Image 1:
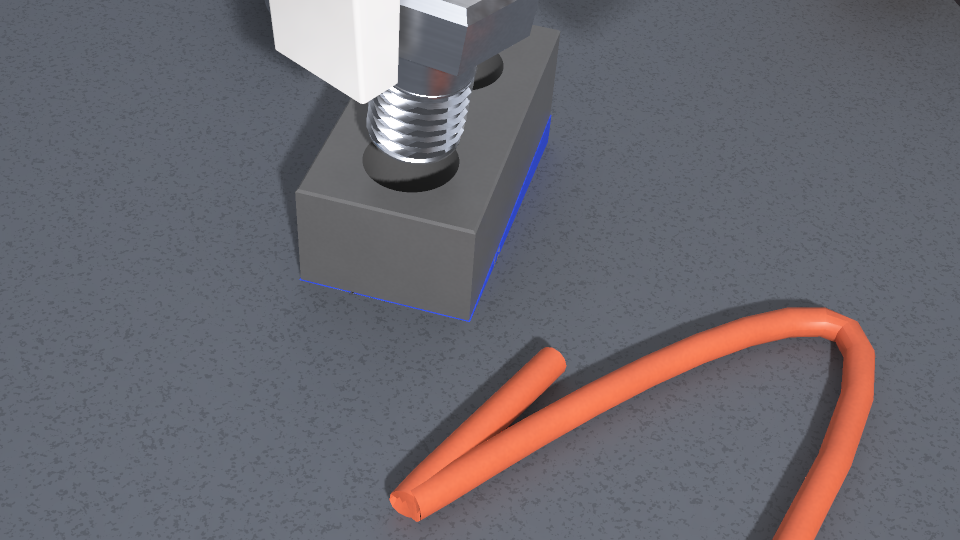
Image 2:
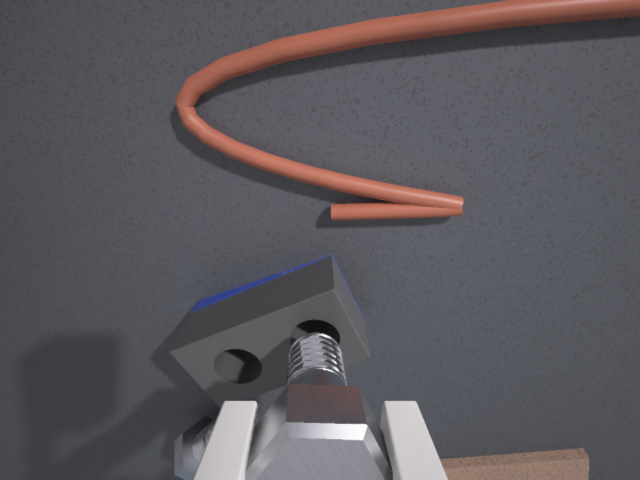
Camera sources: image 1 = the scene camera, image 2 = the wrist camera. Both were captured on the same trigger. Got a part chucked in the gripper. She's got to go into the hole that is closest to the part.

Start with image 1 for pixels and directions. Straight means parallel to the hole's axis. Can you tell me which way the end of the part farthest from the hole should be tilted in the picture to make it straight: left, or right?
Left
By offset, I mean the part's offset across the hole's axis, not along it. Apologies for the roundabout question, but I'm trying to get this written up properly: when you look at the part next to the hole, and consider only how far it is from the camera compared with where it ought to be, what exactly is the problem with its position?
It's too close to the camera
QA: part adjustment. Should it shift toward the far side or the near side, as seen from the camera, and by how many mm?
Far side, 1 mm
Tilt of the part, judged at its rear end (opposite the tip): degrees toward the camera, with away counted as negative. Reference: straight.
9°
